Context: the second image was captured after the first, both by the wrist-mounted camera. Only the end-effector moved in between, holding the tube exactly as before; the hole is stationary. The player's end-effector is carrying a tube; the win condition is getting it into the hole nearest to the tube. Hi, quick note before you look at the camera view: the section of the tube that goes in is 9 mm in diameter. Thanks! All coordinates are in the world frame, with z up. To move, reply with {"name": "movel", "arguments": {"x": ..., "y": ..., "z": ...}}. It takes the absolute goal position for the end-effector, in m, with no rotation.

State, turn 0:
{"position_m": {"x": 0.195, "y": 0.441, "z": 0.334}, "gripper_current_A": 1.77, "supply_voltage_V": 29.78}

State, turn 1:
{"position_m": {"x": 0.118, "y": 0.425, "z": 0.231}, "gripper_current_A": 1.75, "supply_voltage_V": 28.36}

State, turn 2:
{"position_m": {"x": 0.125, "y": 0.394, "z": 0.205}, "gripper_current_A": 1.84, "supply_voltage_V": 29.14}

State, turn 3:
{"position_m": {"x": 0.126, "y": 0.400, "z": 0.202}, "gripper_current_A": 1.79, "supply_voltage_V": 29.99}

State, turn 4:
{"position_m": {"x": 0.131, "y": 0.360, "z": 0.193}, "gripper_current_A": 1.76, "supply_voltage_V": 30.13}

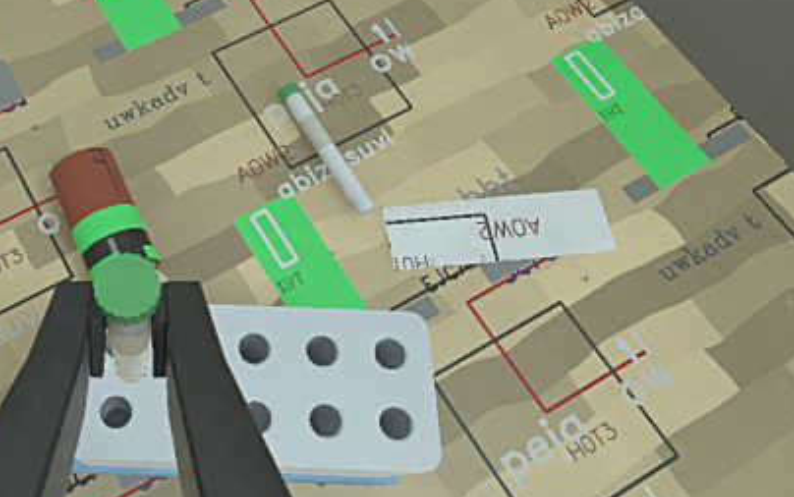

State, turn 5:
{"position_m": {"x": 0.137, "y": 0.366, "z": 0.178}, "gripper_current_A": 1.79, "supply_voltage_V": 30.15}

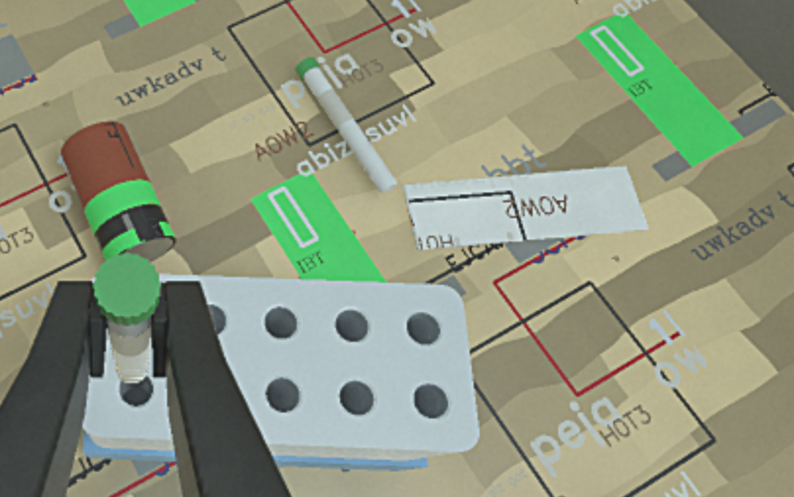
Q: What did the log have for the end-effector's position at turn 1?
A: {"x": 0.118, "y": 0.425, "z": 0.231}
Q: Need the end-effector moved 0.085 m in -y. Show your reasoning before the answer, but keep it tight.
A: Now at {"x": 0.137, "y": 0.366, "z": 0.178}
Move by {"x": 0.000, "y": -0.085, "z": 0.000}
x: 0.137 + 0.000 = 0.137
y: 0.366 - 0.085 = 0.281
z: 0.178 + 0.000 = 0.178
Answer: {"name": "movel", "arguments": {"x": 0.137, "y": 0.281, "z": 0.178}}
